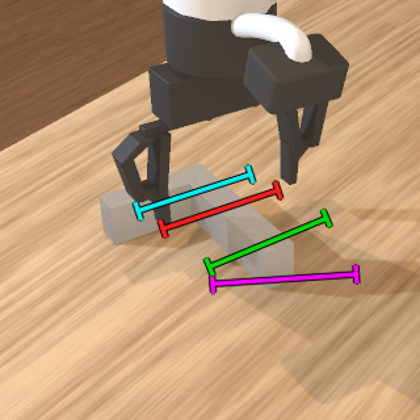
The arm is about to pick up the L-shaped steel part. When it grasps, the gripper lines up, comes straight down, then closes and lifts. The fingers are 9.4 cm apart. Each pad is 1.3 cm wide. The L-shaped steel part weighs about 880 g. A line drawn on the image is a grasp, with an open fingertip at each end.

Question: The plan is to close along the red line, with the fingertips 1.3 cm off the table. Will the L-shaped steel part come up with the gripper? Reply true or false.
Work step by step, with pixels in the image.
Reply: Open fingertips: (162, 228) and (277, 190)
Way in: clear.
The fingers overlap it by 1.6 cm from their tips.
Width at the pads: 2.0 cm
Once gripped, the pads press on it head-on.
Weight: about 880 g
Center of mass: (203, 217), 1.4 cm horizontally from the middle of where it's gripped
The pads can hold that.
Answer: true
